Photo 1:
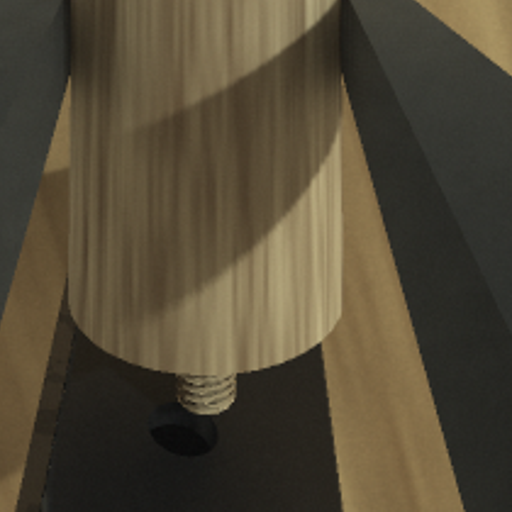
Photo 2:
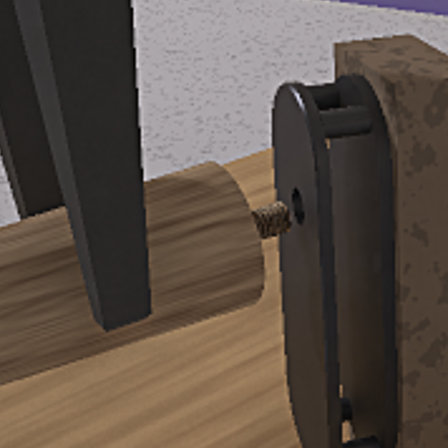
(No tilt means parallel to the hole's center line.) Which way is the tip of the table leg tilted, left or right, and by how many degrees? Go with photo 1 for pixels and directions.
Right, 12 degrees
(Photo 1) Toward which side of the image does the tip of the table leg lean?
Right
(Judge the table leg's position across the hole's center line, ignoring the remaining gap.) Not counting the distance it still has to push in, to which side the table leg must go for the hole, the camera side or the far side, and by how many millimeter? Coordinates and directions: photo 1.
To the camera side, 2 mm.
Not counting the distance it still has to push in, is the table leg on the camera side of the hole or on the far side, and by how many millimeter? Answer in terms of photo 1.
On the far side, 2 mm.
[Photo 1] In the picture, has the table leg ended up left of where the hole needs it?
No
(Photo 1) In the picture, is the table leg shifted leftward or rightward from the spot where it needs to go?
It's shifted rightward.
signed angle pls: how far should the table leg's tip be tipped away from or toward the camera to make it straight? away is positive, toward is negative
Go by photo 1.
+2°
